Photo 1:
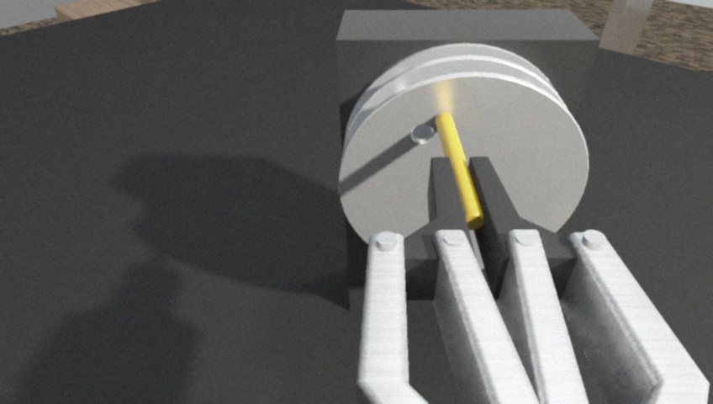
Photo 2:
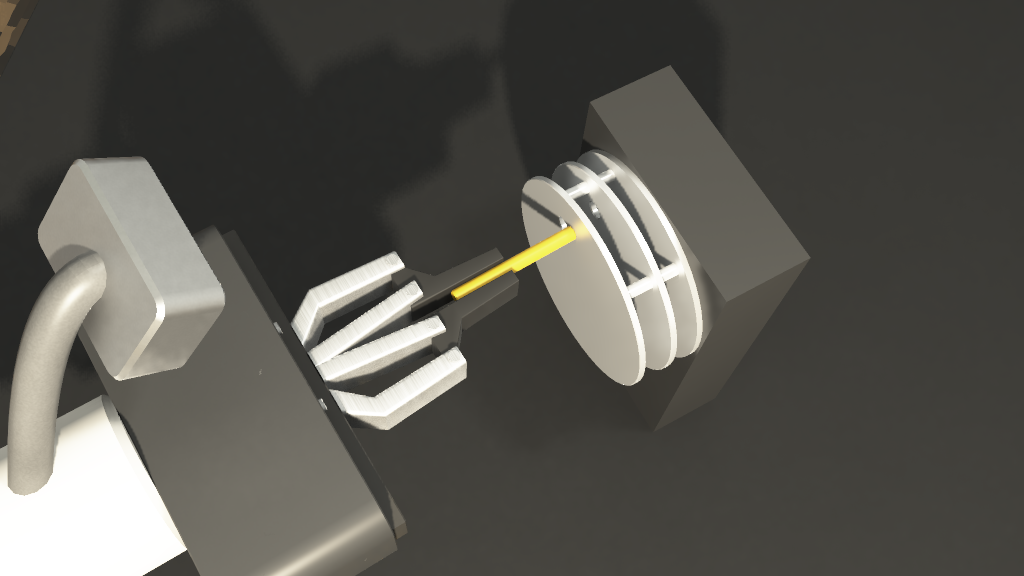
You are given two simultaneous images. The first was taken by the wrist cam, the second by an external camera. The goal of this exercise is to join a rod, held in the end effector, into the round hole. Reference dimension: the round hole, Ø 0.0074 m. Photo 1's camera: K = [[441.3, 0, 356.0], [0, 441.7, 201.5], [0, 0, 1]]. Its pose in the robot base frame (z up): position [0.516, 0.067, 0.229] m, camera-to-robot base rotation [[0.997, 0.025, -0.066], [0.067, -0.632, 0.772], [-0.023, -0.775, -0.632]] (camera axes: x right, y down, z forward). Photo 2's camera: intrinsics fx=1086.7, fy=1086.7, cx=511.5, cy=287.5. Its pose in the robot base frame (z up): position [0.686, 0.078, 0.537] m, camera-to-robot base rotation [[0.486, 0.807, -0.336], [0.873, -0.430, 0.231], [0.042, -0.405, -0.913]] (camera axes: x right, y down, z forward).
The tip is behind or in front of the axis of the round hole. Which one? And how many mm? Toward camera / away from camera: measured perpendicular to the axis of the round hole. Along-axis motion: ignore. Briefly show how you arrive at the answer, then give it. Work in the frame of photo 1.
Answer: Photo 1: tip at (443, 119), round hole at (422, 134)
Photo 2: tip at (572, 232), round hole at (563, 225)
Let g be the gap along the axis, d the offset away from photo 1's camera, and s the offset to the right in photo 1
s ≈ 8.1 mm
In photo 1 it looks -4.3 mm out along the axis: 0.51 g + 0.86 d - 0.04 s = -4.3
In photo 2 it looks -2.2 mm out along the axis: 0.95 g + 0.25 d - 0.16 s = -2.2
Solving: g = 0.3 mm, d = -4.8 mm
Answer: 4.8 mm in front
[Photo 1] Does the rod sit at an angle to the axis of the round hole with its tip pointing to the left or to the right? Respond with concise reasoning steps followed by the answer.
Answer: Tip at (443, 119)
50 mm back along its center line: (469, 210)
If it were straight, that would be at (459, 210)
The difference has a component of 10.0 px to the right
At about 3.86 px/mm, that's 10.0 / 3.86 = 2.6 mm
Its back end leans asin(2.6 / 50) = 3° that way, so its tip points to the left
Answer: Left
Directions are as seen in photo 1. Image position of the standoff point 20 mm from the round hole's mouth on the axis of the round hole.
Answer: (425, 165)
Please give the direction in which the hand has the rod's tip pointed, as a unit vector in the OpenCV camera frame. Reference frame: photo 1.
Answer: [0.01, -0.63, 0.78]
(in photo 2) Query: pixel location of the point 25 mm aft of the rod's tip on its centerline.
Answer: (519, 261)
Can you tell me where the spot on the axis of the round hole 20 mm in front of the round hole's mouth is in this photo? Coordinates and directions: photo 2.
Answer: (520, 246)
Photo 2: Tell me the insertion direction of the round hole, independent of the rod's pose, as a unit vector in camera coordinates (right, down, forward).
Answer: [0.87, -0.43, 0.23]
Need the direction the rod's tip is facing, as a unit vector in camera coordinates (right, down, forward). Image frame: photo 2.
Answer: [0.84, -0.47, 0.25]
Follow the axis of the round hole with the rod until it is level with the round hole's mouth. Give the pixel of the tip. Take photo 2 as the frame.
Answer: (573, 231)
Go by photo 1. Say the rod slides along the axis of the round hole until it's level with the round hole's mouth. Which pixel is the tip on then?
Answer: (443, 118)
